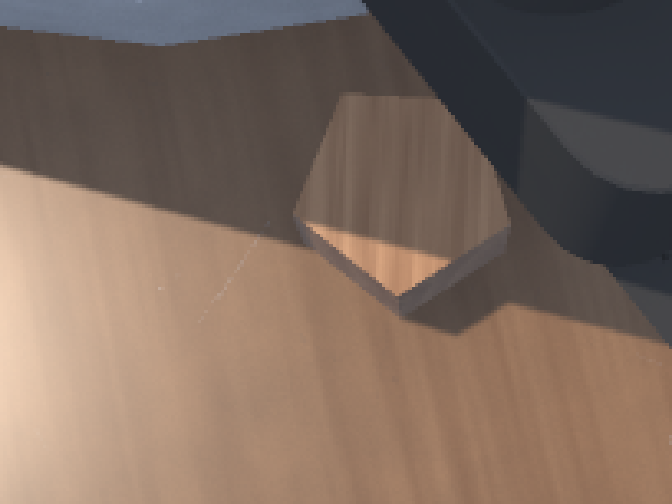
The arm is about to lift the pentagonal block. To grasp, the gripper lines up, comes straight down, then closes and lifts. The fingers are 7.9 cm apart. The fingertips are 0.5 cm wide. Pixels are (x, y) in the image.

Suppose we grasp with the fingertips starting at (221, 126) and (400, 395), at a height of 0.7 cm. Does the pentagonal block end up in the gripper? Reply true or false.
false
